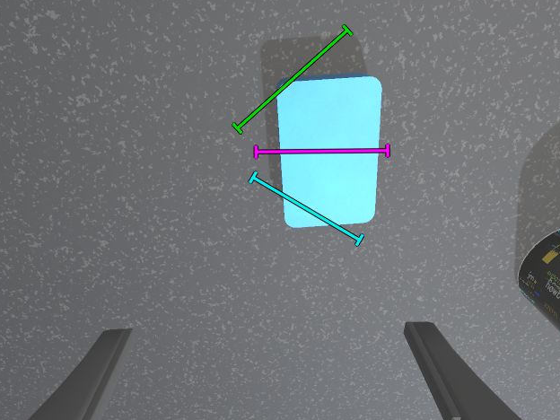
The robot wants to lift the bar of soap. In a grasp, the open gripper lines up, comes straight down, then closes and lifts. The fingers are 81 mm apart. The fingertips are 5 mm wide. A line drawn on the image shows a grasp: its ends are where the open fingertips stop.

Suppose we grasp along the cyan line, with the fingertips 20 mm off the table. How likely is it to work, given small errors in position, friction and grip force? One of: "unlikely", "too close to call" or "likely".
unlikely
